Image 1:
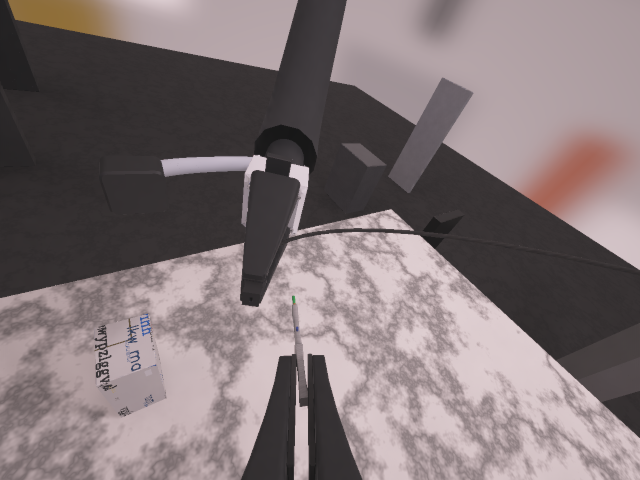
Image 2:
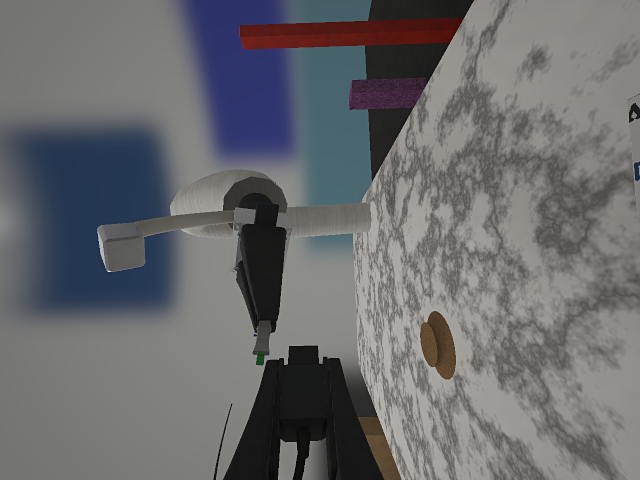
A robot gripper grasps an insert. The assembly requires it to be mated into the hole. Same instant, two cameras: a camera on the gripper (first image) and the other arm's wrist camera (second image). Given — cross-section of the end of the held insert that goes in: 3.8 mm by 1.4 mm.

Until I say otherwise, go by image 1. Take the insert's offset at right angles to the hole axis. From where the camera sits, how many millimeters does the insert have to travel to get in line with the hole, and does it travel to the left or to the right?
21.6 mm, to the left
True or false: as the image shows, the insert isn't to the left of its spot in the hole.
True
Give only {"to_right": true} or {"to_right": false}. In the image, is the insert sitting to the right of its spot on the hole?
{"to_right": true}
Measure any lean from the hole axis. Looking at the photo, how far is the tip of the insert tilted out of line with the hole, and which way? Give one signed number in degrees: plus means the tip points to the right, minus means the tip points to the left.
-9°
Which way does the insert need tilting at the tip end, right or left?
Right
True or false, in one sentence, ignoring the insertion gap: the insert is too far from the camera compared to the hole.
False, it is not too far from the camera.
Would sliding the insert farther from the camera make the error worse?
No
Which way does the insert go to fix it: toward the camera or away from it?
Away from the camera, 21.3 mm.
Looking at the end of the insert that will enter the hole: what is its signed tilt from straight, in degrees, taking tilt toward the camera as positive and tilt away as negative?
-3°
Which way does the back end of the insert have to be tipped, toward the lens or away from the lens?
Away from the lens
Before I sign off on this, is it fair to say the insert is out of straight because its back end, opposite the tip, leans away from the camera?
No
